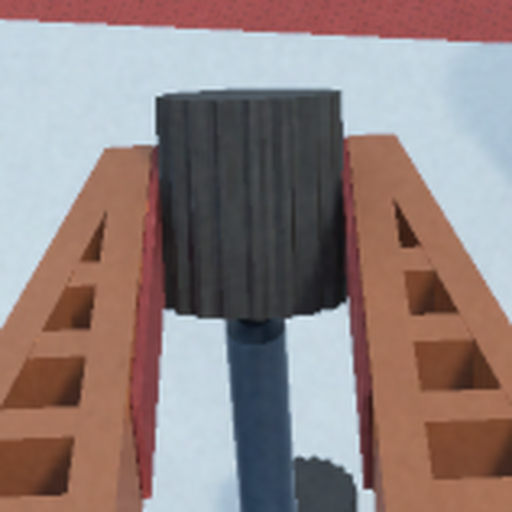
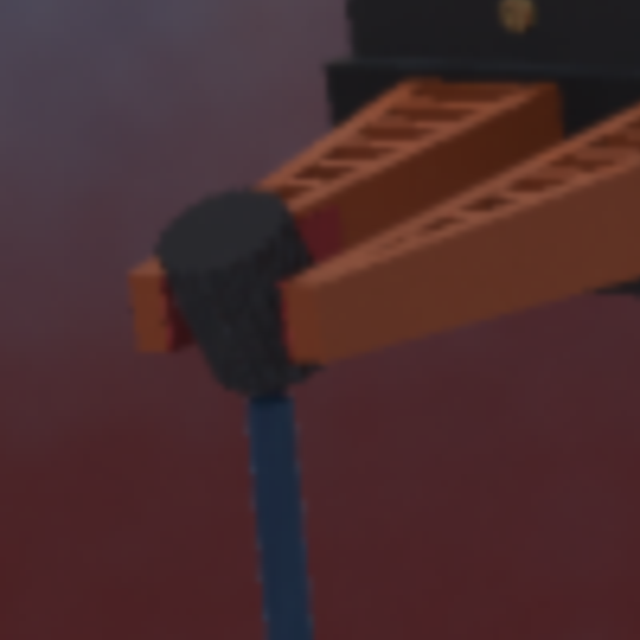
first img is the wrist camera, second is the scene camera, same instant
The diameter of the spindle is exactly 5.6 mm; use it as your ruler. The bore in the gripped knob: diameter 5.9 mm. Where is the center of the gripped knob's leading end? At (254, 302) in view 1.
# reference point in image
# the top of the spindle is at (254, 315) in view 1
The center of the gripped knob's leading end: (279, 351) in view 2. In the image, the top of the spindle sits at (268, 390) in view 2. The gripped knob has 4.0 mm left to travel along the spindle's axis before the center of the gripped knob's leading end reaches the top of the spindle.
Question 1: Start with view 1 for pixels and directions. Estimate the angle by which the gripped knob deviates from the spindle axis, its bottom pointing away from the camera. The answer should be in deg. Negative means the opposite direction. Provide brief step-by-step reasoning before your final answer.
If it were straight, the gripped knob would be seen about 51° from end-on
It's seen about 79° from end-on
Its upper end leans 79 - 51 = 28° away from the camera, so its bottom points toward the camera
So: -28

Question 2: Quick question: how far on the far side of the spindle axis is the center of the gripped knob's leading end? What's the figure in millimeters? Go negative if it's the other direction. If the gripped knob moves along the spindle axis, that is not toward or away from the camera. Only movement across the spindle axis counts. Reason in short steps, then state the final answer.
View 1: bottom at (254, 302), spindle at (254, 315)
View 2: bottom at (279, 351), spindle at (268, 390)
Let g be the gap along the axis, d the offset away from view 1's camera, and s the offset to the right in view 1
s ≈ 0.1 mm
In view 1 it looks 1.1 mm out along the axis: 0.77 g + 0.63 d = 1.1
In view 2 it looks 4.5 mm out along the axis: 0.98 g - 0.17 d + 0.11 s = 4.5
Solving: g = 4.0 mm, d = -3.2 mm
So: -3.2
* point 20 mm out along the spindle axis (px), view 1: (241, 132)
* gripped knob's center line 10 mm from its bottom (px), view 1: (251, 190)
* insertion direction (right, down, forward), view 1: [0.06, 0.80, 0.59]
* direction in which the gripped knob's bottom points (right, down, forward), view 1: [0.03, 0.99, 0.14]
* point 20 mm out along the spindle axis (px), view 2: (254, 223)
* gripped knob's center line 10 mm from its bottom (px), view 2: (248, 286)
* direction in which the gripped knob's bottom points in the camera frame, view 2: [0.22, 0.74, 0.64]
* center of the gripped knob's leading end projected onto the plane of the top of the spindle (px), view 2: (282, 384)
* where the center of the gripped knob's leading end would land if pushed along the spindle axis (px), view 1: (257, 337)
